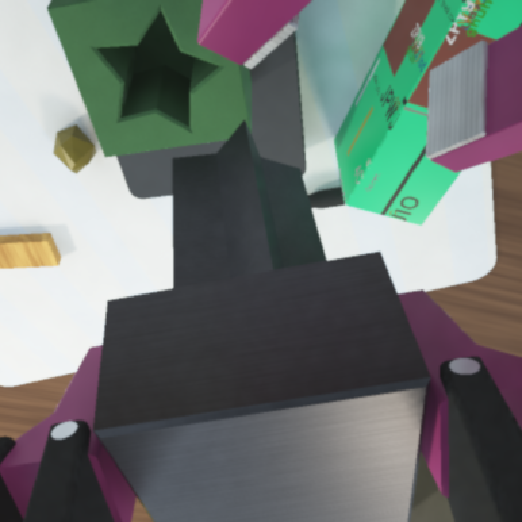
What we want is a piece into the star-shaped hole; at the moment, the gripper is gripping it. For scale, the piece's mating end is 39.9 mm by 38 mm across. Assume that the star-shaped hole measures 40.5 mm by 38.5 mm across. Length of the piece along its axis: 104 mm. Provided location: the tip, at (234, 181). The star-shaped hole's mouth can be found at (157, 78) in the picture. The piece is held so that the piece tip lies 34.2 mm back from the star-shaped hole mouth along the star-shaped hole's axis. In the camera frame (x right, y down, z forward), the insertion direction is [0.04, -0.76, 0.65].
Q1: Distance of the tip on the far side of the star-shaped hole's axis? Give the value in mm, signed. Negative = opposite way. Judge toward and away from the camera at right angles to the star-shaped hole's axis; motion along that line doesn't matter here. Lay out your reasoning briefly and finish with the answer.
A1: Tip at (234, 181), star-shaped hole at (157, 78)
Gap along the axis ≈ 34.2 mm
Pushed straight in, it lands at (236, 123)
Its miss has a component of 33.0 px away from the camera
Scale that way ≈ 2.71 px/mm
Offset = 33.0 / 2.71 = 12.2 mm
Final answer: 12.2
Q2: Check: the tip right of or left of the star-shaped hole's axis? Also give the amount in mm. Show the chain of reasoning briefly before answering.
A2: Tip at (234, 181), star-shaped hole at (157, 78)
Gap along the axis ≈ 34.2 mm
Pushed straight in, it lands at (236, 123)
Its miss has a component of 83.7 px right
Scale that way ≈ 2.91 px/mm
Offset = 83.7 / 2.91 = 28.8 mm
Final answer: right, 28.8 mm
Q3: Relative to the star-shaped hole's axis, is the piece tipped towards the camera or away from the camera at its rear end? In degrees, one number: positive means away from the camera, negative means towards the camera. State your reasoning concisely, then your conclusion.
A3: Tip at (234, 181)
50 mm back along its center line: (249, 290)
If it were straight, that would be at (230, 297)
The difference has a component of 8.7 px towards the camera
At about 2.7 px/mm, that's 8.7 / 2.7 = 3.2 mm
Its rear end leans asin(3.2 / 50) = 4° that way, so its tip points away from the camera
Final answer: -4
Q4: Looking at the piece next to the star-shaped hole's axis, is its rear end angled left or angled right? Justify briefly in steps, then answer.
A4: Tip at (234, 181)
50 mm back along its center line: (249, 290)
If it were straight, that would be at (230, 297)
The difference has a component of 17.3 px right
At about 3.87 px/mm, that's 17.3 / 3.87 = 4.5 mm
Its rear end leans asin(4.5 / 50) = 5° that way, so its tip points left
Final answer: right
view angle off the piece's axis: 33 deg
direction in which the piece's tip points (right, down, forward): [-0.06, -0.72, 0.69]
